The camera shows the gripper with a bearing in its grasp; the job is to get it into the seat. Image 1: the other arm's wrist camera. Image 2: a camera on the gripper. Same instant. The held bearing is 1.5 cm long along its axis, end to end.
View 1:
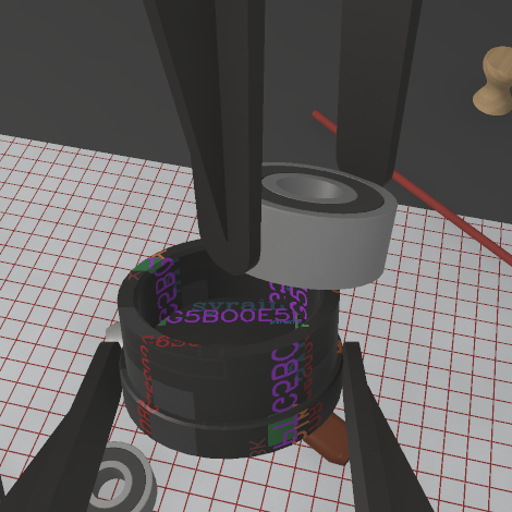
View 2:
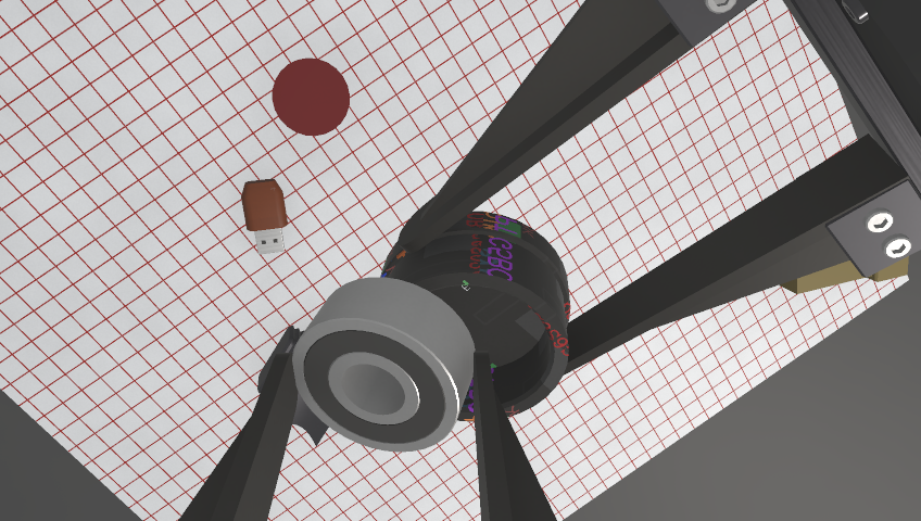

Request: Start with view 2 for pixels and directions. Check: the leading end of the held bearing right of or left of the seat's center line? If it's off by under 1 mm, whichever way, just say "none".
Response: left
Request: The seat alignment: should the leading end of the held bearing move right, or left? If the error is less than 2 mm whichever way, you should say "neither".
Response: right
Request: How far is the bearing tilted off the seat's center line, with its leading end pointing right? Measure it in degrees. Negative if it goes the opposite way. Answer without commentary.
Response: 11
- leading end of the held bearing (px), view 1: (299, 251)
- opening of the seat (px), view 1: (229, 288)
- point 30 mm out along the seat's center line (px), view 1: (223, 151)
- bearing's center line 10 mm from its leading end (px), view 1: (306, 207)
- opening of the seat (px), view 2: (469, 353)
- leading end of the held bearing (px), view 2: (396, 345)
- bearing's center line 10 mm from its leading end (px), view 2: (380, 375)
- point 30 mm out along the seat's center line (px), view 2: (461, 456)
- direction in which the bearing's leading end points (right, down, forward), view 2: [0.26, -0.54, 0.80]
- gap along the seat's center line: 3.8 mm
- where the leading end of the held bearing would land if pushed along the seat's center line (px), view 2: (398, 334)
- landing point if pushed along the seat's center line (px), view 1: (299, 266)
